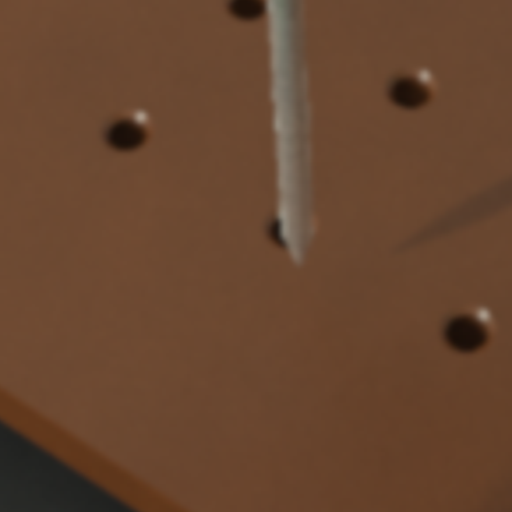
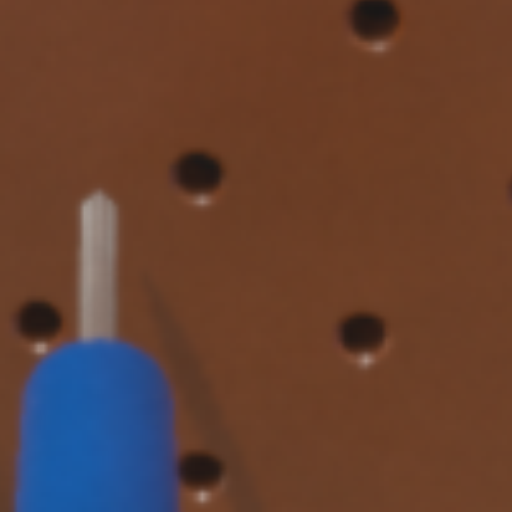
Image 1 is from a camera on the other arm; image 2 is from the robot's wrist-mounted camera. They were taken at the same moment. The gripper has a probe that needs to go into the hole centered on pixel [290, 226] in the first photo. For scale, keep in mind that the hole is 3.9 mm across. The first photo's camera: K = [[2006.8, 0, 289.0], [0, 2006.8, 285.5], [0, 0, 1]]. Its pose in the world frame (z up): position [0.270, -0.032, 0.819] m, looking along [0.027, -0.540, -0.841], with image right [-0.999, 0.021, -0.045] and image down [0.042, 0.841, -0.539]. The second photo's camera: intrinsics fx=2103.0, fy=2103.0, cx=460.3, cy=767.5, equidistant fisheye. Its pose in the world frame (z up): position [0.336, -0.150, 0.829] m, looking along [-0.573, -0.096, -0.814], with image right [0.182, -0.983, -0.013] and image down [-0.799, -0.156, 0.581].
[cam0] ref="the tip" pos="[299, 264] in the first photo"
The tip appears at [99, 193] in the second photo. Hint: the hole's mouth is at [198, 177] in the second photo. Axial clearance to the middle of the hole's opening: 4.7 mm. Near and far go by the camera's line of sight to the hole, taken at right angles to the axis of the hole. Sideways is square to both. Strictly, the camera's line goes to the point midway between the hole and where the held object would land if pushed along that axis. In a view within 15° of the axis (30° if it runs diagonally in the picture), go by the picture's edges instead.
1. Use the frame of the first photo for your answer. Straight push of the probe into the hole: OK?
Not yet. Tilt the probe's rear end 9° to the near side, pivoting on its tip. Move the probe 0.0005 m left and 0.0074 m to the far side. Then guide it straight in.
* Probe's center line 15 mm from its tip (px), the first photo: [293, 143]
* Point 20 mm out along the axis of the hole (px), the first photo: [280, 93]
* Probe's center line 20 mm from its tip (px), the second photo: [98, 295]
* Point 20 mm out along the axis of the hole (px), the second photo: [164, 267]
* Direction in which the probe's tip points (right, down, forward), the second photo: [-0.15, -0.61, 0.78]
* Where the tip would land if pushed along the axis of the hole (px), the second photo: [108, 173]
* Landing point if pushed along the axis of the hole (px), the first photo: [301, 292]
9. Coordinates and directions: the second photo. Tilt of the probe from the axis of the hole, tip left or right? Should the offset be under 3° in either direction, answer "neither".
Left
